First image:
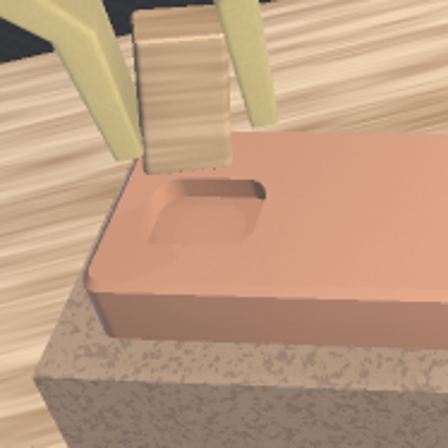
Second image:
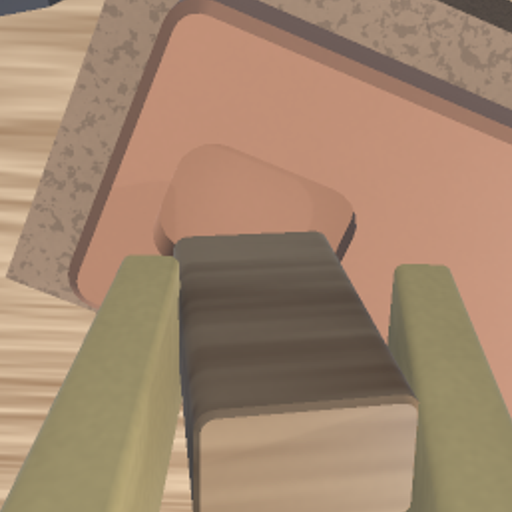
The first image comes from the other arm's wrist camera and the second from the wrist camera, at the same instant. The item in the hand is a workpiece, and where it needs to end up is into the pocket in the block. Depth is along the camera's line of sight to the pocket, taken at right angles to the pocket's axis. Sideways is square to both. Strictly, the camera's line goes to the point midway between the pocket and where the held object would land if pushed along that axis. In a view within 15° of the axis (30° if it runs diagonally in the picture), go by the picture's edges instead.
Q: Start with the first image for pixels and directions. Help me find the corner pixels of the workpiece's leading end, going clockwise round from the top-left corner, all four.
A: (141, 142), (228, 133), (233, 167), (143, 177)
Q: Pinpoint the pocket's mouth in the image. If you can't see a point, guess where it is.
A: (202, 211)
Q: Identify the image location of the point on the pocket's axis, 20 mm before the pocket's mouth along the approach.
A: (175, 131)
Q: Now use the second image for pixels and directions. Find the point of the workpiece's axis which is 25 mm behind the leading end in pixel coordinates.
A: (299, 437)
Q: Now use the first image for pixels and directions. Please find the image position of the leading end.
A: (186, 154)
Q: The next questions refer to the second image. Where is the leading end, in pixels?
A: (250, 277)
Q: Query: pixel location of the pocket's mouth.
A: (254, 228)
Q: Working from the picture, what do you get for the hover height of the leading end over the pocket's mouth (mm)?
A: 13.4 mm
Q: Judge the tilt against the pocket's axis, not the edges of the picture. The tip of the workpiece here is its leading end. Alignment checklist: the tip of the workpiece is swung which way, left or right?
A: left
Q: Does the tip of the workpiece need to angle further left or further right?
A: Further right
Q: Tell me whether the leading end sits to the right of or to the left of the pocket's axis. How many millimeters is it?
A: Right, 0.3 mm
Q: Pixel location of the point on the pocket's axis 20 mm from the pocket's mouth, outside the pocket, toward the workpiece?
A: (242, 319)
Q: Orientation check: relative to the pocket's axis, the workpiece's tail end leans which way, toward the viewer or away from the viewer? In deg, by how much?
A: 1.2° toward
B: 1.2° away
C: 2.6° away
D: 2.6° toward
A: D
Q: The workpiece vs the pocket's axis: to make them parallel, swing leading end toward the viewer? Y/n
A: Yes
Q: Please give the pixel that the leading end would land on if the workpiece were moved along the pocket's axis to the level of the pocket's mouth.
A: (257, 222)
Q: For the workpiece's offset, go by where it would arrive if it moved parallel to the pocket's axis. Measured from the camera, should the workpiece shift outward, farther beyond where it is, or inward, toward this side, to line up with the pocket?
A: Outward
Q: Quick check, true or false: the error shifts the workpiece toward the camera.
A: True
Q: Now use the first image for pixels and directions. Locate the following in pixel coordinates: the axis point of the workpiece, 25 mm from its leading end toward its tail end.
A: (180, 38)
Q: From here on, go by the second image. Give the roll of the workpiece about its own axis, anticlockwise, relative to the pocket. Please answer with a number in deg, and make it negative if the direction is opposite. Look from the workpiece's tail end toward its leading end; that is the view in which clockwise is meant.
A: 21.5
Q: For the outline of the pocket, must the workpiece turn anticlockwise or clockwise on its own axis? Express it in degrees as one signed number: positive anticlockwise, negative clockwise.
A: -21.5
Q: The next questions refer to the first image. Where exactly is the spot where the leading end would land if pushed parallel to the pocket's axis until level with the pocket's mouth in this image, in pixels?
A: (204, 207)
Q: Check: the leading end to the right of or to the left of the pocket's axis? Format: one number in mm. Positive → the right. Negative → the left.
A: 0.5
